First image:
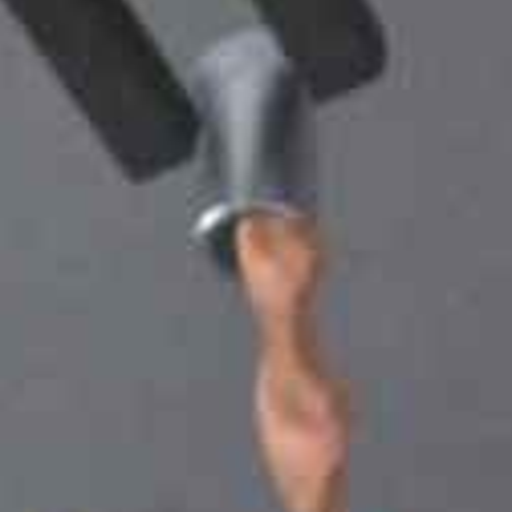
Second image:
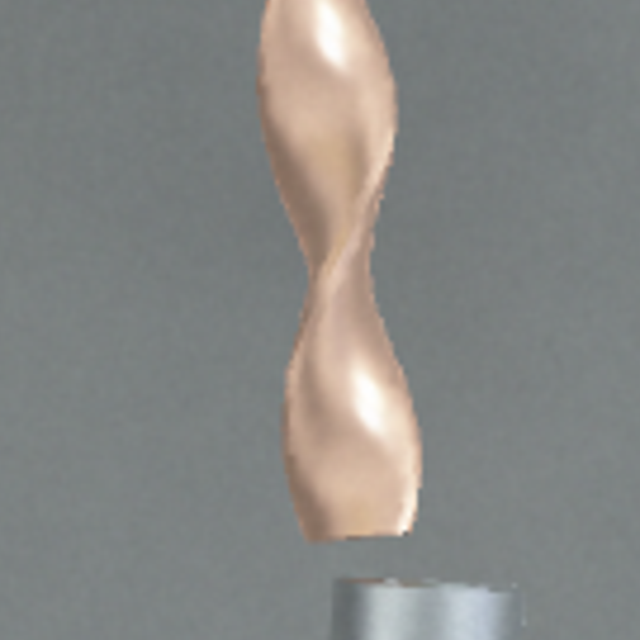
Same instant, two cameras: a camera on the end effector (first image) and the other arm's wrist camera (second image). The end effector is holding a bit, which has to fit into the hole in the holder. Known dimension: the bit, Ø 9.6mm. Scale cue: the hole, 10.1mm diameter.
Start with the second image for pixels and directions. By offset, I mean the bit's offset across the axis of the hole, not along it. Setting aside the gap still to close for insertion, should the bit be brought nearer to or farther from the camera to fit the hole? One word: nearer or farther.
farther

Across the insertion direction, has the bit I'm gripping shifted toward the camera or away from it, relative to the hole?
It has shifted toward the camera.

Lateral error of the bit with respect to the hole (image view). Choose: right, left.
Left

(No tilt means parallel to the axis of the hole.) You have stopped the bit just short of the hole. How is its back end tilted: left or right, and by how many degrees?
Left, 7°

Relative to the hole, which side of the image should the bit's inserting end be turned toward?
Left
